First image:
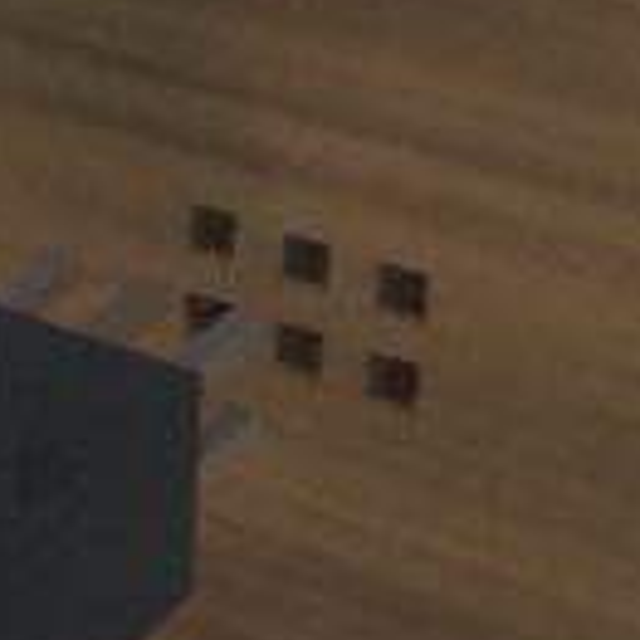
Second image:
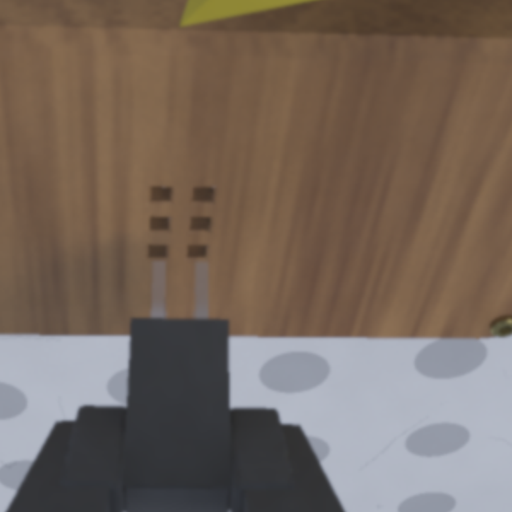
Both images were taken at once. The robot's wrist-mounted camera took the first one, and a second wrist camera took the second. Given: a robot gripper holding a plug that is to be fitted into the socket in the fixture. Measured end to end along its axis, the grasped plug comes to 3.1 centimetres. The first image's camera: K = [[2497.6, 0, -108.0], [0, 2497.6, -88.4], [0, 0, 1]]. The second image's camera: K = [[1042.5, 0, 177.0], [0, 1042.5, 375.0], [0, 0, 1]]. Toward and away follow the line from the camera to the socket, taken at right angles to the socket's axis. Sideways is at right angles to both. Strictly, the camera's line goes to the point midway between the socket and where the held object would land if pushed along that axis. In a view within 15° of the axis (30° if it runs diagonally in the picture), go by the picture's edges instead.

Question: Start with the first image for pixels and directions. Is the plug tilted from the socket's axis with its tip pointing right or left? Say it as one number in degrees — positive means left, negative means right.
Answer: -4
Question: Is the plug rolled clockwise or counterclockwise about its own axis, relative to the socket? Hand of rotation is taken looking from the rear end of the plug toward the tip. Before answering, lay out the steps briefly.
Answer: Across its tip, its midline runs from (53, 308) to (261, 377)
Matched to the socket, that would run from (53, 303) to (260, 382)
So it's rolled about 3° counterclockwise
Final answer: Counterclockwise
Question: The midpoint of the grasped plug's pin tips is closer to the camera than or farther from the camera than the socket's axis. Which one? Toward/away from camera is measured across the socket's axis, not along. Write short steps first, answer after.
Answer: The first image: tip at (154, 342), socket at (299, 306)
The second image: tip at (180, 291), socket at (179, 225)
Let g be the gap along the axis, d the offset away from the first image's camera, and s the offset to the right in the first image
s ≈ -3.7 mm
In the first image it looks 6.1 mm out along the axis: 0.61 g + 0.8 d + 0.02 s = 6.1
In the second image it looks -0.3 mm across the axis (right is positive): 0.79 d + 0.62 s = -0.3
Solving: g = 6.8 mm, d = 2.5 mm
Final answer: Farther
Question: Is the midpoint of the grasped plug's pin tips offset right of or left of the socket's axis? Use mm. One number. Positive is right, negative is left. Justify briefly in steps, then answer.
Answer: Tip at (154, 342), socket at (299, 306)
Gap along the axis ≈ 6.9 mm
Pushed straight in, it lands at (217, 281)
Its miss has a component of 75.9 px left
Scale that way ≈ 20.25 px/mm
Offset = 75.9 / 20.25 = 3.7 mm
Final answer: -3.7
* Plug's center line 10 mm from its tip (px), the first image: (42, 428)
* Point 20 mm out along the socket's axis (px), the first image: (108, 506)
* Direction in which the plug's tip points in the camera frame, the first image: [0.59, -0.26, 0.76]
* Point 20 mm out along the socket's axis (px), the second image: (185, 353)
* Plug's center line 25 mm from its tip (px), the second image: (177, 469)
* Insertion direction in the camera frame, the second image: [-0.03, -0.81, 0.58]
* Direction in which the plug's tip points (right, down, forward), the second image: [0.01, -0.84, 0.54]
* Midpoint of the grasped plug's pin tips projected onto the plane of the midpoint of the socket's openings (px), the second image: (178, 250)
